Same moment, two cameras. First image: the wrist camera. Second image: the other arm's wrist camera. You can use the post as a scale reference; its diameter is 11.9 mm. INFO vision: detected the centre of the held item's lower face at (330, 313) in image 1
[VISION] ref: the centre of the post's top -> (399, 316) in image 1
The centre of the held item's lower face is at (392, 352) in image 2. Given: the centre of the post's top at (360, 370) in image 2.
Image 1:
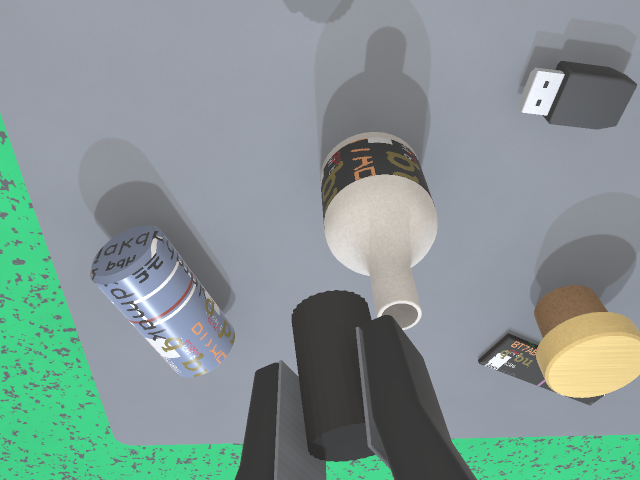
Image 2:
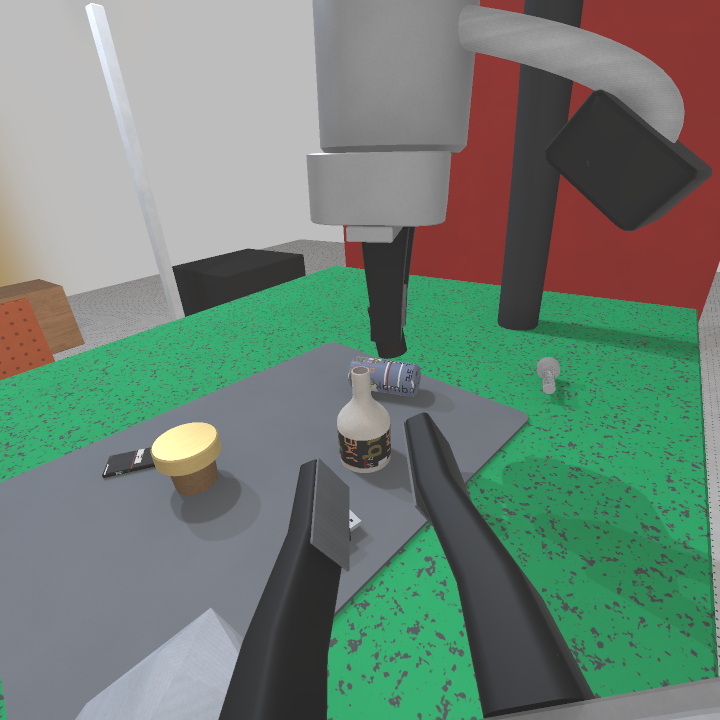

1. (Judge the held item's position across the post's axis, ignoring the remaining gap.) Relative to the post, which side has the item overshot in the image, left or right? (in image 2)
Right
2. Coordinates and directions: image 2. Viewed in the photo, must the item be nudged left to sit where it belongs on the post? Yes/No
Yes
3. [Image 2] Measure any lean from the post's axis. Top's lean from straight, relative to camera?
2° away from the camera.
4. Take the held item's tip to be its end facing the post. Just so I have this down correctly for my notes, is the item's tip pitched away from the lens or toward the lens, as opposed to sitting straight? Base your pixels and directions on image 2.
Toward
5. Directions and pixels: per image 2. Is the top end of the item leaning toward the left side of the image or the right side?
Left side
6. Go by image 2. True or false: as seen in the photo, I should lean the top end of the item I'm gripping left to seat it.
False
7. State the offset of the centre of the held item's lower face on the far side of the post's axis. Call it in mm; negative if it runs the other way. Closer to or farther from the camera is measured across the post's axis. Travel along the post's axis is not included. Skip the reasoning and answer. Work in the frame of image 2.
+6.8
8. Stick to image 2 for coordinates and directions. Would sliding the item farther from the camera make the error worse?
Yes
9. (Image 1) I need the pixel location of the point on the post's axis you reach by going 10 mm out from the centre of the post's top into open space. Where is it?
(405, 345)
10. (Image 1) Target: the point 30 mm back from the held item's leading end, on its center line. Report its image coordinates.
(352, 436)
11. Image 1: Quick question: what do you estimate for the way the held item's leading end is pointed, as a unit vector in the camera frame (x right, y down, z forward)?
[-0.14, -0.73, 0.67]
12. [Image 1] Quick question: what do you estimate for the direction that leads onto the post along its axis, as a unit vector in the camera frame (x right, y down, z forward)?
[-0.04, -0.62, 0.79]
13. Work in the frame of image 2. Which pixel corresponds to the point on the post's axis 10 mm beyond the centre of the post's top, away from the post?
(359, 356)
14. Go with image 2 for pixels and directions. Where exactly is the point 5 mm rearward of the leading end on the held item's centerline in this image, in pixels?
(391, 345)
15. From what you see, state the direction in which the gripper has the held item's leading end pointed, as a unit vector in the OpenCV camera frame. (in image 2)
[0.23, 0.89, 0.40]
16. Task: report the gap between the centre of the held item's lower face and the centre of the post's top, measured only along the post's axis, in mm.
8.7 mm
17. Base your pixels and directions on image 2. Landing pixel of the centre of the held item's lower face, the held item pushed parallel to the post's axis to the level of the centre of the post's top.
(392, 364)
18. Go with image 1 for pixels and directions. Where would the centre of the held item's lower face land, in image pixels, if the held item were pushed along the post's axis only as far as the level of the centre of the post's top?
(328, 288)
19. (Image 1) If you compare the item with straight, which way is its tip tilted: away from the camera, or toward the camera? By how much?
Toward the camera, 10 degrees
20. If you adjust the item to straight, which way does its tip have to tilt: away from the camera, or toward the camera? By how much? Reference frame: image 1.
Away from the camera, 10 degrees
